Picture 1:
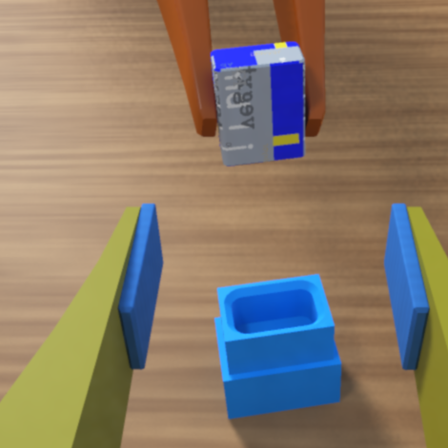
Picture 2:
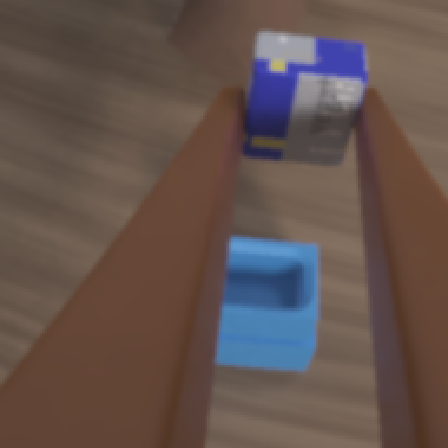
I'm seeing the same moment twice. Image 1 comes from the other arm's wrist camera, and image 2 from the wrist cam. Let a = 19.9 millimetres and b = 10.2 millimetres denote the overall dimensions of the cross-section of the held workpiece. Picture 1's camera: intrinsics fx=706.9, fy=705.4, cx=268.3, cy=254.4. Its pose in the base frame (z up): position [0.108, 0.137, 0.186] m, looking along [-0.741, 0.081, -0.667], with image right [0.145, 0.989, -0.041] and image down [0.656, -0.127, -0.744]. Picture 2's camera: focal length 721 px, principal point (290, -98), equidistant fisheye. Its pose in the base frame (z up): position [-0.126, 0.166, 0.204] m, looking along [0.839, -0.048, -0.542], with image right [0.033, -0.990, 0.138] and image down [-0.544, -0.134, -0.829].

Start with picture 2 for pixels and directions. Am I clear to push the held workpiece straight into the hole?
Yes. It's lined up and straight, so guide it straight in.
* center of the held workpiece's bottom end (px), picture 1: (262, 151)
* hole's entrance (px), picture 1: (273, 306)
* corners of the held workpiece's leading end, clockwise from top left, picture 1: (221, 145), (297, 136), (304, 157), (225, 166)
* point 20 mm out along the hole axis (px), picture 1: (271, 256)
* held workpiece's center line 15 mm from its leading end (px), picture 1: (259, 96)
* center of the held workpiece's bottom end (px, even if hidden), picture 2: (291, 143)
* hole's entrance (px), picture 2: (256, 275)
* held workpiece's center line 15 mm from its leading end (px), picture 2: (303, 94)
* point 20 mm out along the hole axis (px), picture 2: (265, 238)
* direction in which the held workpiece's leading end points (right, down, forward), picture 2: [-0.14, 0.83, 0.54]
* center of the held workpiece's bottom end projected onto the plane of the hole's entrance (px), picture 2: (261, 271)
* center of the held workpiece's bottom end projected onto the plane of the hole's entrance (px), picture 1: (271, 310)

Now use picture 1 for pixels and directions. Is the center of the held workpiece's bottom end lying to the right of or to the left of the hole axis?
left

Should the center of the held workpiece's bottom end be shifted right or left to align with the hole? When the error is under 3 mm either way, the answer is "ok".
ok
